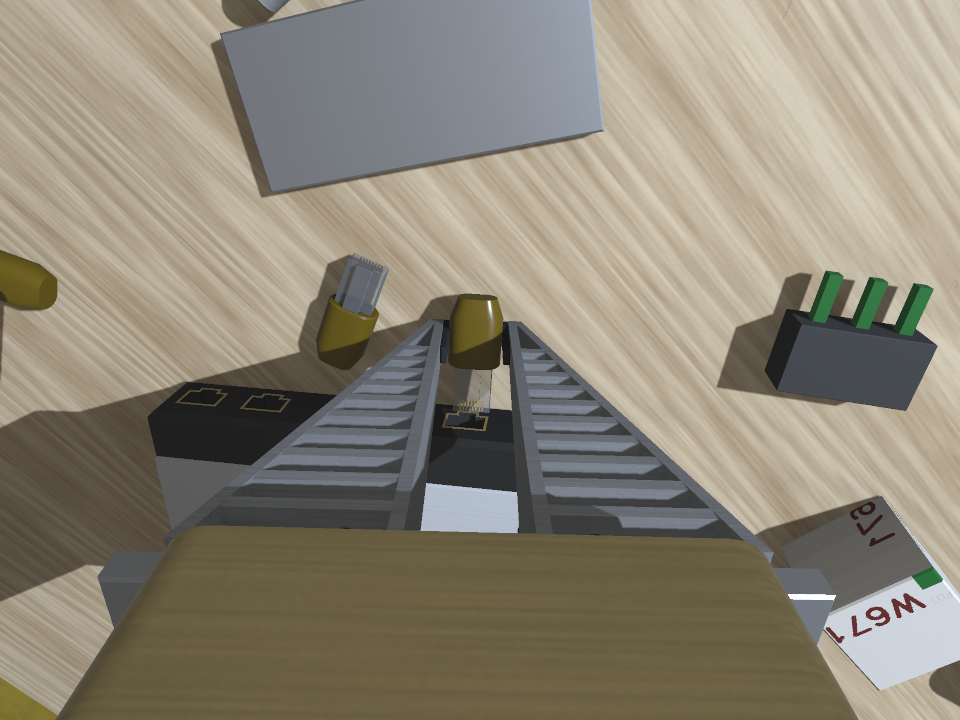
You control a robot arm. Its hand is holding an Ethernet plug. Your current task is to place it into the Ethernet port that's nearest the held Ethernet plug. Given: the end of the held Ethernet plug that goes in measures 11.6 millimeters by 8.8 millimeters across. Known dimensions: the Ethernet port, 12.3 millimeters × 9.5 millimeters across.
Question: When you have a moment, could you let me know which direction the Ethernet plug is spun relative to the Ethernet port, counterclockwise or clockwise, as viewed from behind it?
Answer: Counterclockwise

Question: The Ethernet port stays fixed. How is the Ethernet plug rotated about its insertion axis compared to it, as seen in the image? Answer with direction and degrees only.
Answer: counterclockwise 7 degrees

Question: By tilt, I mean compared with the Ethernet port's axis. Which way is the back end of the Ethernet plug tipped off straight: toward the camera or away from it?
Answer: The back end is tipped away from the camera.

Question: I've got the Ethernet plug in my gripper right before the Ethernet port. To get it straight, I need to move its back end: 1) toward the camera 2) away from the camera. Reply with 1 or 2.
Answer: 1

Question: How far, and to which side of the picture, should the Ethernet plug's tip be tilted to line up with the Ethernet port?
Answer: 2° to the right

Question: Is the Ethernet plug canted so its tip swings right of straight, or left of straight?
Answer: Left

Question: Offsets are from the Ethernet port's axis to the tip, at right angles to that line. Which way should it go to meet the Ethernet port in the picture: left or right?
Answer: Left
